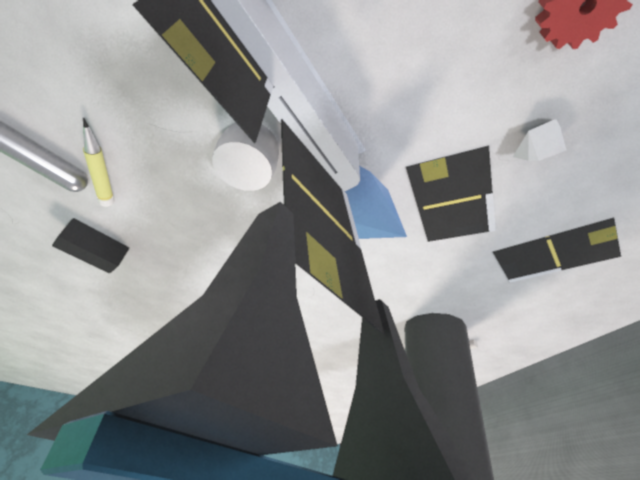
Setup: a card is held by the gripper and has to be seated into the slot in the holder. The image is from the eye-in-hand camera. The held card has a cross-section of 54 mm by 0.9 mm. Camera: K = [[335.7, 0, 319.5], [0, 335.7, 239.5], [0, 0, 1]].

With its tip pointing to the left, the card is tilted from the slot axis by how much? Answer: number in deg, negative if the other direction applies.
8
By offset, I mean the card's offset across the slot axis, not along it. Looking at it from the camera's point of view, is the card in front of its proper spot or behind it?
front
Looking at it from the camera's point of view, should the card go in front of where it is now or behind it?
behind
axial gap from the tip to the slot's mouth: 24 mm
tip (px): (316, 160)
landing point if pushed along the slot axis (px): (318, 134)
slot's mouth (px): (310, 138)
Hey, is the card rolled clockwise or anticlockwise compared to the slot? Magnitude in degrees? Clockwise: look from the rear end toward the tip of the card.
2 degrees anticlockwise
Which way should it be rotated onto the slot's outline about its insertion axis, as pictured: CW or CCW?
CW
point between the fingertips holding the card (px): (333, 265)
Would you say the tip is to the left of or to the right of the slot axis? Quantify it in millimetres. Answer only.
4 mm right
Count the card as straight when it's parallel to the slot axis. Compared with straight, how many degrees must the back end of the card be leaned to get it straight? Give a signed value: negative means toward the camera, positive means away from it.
+5°
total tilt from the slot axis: 9 degrees
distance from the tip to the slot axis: 5 mm
